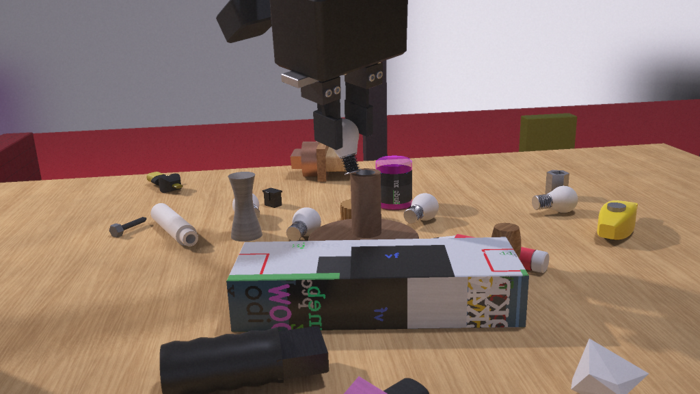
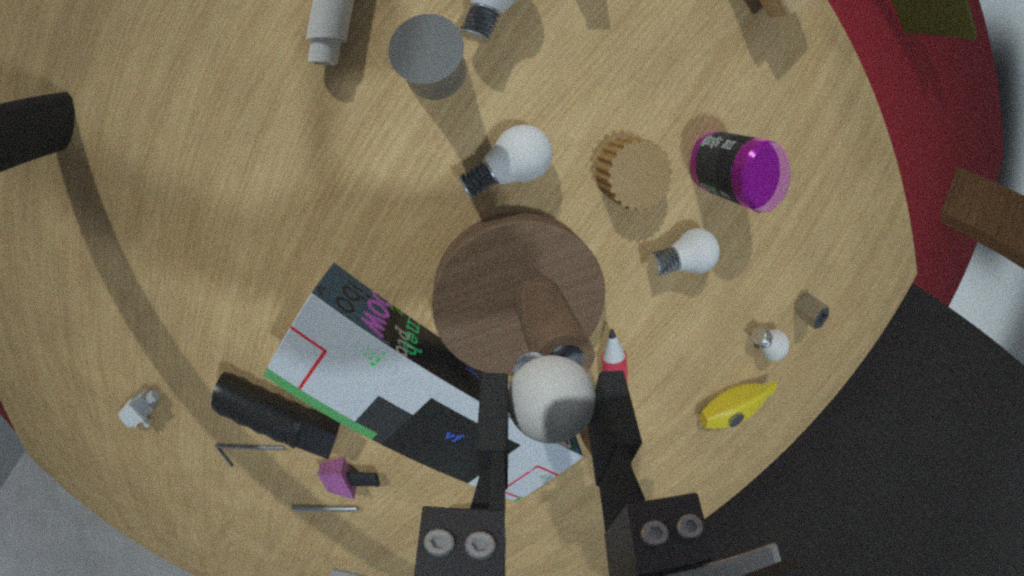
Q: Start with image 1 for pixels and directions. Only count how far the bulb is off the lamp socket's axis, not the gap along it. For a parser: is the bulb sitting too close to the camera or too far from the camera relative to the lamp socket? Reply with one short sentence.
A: It is too close to the camera.
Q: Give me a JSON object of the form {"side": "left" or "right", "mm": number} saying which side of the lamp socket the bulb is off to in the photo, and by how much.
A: {"side": "left", "mm": 9.5}
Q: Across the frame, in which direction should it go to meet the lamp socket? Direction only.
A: right
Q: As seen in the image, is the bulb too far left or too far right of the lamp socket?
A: Too far left
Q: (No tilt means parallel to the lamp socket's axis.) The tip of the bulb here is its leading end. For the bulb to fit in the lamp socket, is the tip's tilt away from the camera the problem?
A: No
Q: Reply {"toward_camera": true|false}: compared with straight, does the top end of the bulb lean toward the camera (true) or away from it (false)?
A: {"toward_camera": false}
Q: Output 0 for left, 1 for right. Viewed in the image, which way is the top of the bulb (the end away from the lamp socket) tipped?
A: 0
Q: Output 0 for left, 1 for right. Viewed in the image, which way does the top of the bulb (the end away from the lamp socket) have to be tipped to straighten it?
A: 1
